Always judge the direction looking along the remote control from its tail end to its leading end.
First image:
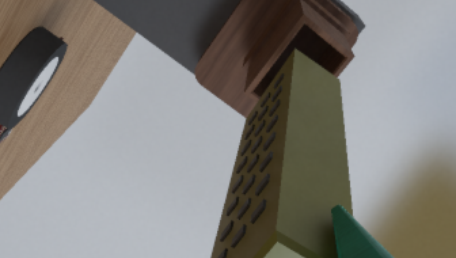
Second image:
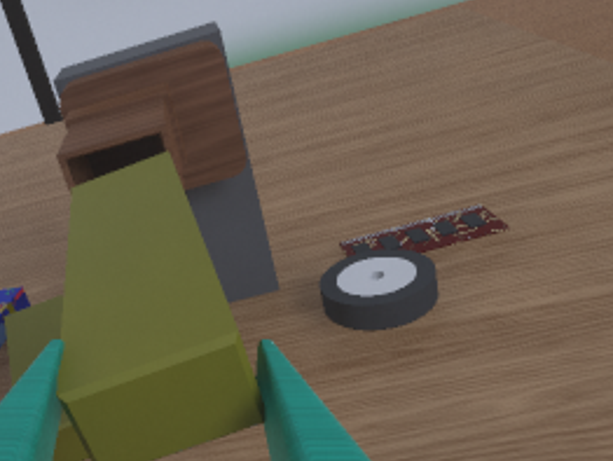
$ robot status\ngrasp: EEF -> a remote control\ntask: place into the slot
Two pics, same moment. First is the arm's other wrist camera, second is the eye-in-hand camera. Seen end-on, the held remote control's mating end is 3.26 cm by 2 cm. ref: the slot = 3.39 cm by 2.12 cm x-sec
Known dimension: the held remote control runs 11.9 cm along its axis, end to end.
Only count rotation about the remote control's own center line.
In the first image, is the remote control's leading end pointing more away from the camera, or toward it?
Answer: Away
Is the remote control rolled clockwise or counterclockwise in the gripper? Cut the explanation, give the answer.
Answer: Counterclockwise
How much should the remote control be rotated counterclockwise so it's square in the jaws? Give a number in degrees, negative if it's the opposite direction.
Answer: -20
